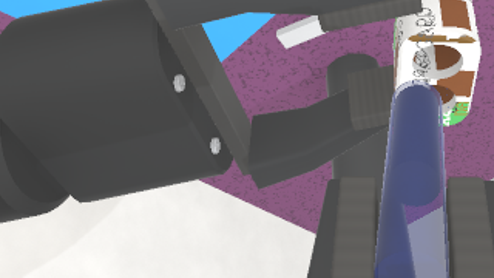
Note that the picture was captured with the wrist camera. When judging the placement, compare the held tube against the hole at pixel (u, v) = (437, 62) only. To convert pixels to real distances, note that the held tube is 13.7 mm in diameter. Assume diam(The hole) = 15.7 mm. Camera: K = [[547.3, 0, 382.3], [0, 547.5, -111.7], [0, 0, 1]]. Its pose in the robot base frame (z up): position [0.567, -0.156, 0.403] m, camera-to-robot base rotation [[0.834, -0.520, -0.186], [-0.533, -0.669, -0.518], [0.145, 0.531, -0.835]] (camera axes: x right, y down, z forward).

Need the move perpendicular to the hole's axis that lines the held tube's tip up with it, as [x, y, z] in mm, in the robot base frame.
[3.7, -7.6, 1.1]

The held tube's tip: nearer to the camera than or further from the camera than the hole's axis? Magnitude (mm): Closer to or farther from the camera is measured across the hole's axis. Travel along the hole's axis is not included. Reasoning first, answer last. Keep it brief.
Tip at (417, 100), hole at (437, 62)
Gap along the axis ≈ 16.9 mm
Pushed straight in, it lands at (414, 52)
Its miss has a component of 11.5 px nearer to the camera
Scale that way ≈ 2.24 px/mm
Offset = 11.5 / 2.24 = 5.1 mm
Final answer: Nearer, 5.1 mm

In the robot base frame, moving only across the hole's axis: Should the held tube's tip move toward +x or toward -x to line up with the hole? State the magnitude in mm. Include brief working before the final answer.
Move to the right ≈ 6.9 mm, along [0.88, -0.45, 0.14]
Move further from the camera ≈ 5.1 mm, along [-0.45, -0.89, 0.02]
x: 6.9 × 0.88 + 5.1 × -0.45 = 3.8 mm
Final answer: +x, 3.8 mm

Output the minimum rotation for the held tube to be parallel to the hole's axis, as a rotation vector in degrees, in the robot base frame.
[19, -7, 3]

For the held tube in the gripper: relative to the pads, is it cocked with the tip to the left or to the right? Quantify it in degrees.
Right, 3°

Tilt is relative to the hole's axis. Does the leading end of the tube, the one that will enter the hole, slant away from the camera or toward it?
away

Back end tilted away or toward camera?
toward

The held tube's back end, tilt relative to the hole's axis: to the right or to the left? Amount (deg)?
Left, 3°

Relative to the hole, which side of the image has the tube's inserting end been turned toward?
Right

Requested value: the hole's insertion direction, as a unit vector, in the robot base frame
[0.12, -0.08, -0.99]

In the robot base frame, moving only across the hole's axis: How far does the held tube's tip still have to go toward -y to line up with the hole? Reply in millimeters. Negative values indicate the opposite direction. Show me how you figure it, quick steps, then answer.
Move to the right ≈ 6.9 mm, along [0.88, -0.45, 0.14]
Move further from the camera ≈ 5.1 mm, along [-0.45, -0.89, 0.02]
y: 6.9 × -0.45 + 5.1 × -0.89 = -7.6 mm
Final answer: +7.6

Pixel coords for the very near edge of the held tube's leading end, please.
(415, 80)

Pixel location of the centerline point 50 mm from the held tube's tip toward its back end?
(411, 259)

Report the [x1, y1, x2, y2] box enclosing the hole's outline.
[412, 44, 463, 79]

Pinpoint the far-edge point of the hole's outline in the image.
(438, 79)

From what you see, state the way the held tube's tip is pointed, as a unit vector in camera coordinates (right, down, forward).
[0.08, -0.21, 0.97]
